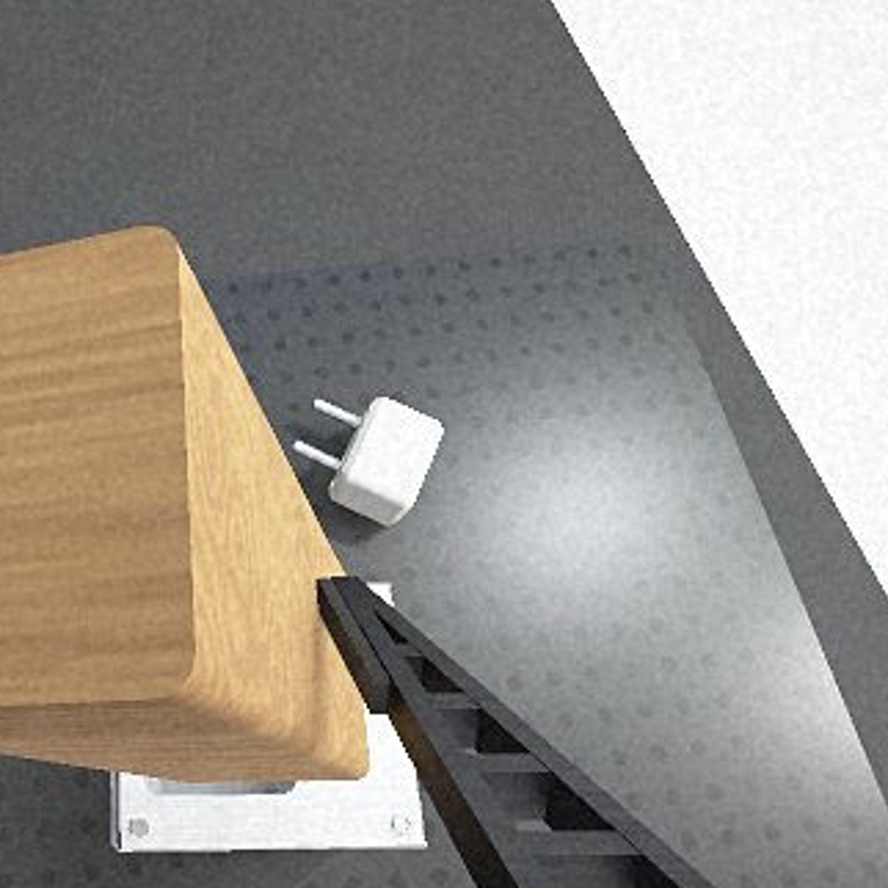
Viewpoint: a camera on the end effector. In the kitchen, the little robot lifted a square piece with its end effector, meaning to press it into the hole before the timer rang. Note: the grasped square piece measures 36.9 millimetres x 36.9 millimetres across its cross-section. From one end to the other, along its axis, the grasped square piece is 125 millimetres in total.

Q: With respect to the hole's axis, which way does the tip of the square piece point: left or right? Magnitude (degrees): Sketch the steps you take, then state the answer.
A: Tip at (261, 678)
50 mm back along its center line: (196, 631)
If it were straight, that would be at (319, 629)
The difference has a component of 119.4 px left
At about 6.92 px/mm, that's 119.4 / 6.92 = 17.3 mm
Its back end leans asin(17.3 / 50) = 20° that way, so its tip points right
So: Right, 20°
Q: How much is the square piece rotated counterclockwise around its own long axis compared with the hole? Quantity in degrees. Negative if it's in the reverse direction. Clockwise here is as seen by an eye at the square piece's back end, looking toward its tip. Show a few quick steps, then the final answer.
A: Across its tip, its midline runs from (255, 582) to (268, 781)
Matched to the hole, that would run from (253, 582) to (270, 781)
So it's rolled about 1° clockwise
So: -1
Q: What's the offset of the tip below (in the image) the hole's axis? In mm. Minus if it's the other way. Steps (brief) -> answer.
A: Tip at (261, 678), hole at (216, 714)
Gap along the axis ≈ 75.4 mm
Pushed straight in, it lands at (214, 717)
Its miss has a component of 3.2 px down in the image
Scale that way ≈ 3.96 px/mm
Offset = 3.2 / 3.96 = 0.8 mm
So: 0.8
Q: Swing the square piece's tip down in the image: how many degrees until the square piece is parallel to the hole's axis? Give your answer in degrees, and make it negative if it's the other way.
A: 0
